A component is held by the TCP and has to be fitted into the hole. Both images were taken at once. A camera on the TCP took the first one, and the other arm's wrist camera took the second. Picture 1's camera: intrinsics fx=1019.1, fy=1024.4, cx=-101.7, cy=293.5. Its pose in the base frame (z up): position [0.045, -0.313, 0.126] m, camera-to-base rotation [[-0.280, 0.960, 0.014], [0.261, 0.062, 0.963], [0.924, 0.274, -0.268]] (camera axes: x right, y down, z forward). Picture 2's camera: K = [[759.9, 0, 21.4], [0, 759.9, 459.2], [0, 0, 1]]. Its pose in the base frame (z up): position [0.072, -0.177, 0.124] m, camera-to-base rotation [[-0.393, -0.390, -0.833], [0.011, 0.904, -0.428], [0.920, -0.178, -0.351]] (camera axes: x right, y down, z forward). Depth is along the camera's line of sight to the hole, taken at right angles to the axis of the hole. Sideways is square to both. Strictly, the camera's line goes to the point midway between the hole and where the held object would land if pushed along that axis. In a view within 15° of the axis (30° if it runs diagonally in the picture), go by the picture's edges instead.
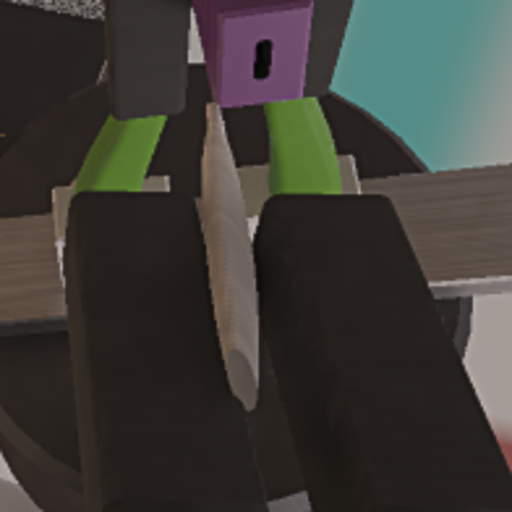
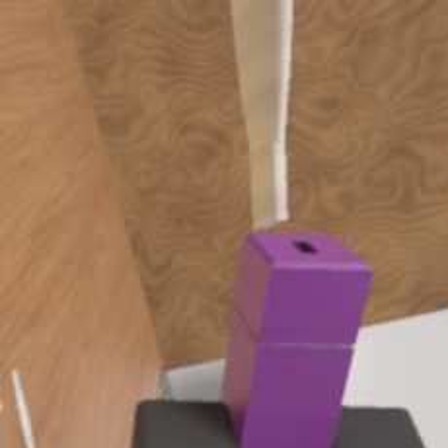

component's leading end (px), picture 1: (216, 122)
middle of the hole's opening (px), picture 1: (262, 60)
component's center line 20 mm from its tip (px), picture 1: (225, 215)
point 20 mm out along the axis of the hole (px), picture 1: (309, 225)
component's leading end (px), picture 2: (269, 225)
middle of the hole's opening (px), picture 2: (304, 247)
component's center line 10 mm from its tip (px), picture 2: (264, 86)
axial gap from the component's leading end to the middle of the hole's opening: 3 mm
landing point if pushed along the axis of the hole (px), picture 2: (264, 259)
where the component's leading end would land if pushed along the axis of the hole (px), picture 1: (212, 104)

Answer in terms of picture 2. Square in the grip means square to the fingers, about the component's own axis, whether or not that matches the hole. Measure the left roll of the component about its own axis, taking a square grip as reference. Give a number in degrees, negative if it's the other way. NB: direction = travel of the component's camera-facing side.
-21

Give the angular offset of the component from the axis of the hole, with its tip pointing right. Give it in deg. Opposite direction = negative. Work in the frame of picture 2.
+12

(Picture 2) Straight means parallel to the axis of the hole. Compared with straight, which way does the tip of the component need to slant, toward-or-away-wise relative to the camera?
Away from the camera

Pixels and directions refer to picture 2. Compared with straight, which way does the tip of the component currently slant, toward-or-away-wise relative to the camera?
Toward the camera

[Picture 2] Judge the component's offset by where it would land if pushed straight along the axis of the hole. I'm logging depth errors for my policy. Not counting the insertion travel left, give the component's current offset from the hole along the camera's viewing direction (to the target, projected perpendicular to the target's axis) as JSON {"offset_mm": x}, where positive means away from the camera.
{"offset_mm": -5}

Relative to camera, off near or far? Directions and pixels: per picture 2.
Near

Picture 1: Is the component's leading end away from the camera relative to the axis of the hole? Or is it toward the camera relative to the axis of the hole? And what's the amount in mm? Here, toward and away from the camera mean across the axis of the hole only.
3 mm away

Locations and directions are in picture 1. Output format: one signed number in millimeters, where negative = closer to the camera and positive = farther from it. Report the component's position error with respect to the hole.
3
